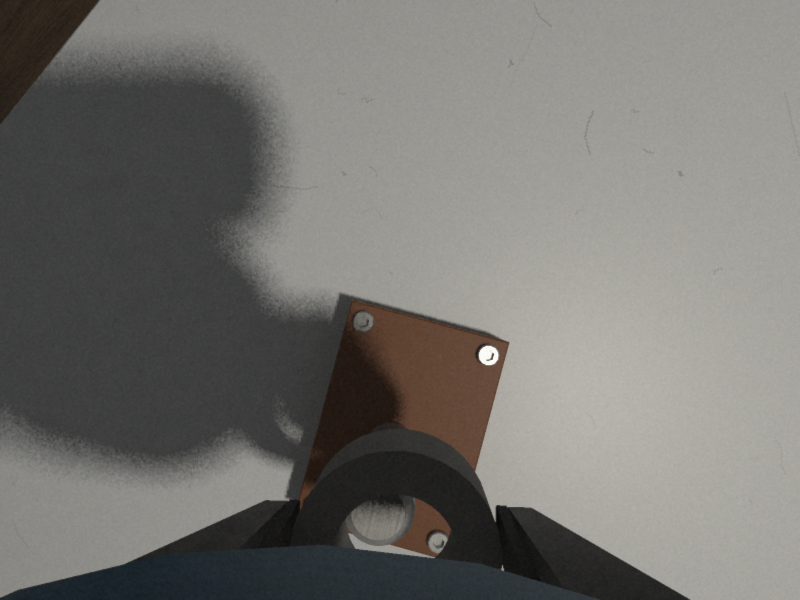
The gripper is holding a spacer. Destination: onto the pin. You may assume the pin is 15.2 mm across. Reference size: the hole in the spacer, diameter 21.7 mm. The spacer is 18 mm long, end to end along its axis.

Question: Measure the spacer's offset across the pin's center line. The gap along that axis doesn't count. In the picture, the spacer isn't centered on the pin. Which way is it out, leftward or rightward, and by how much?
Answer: Rightward, 4.4 mm
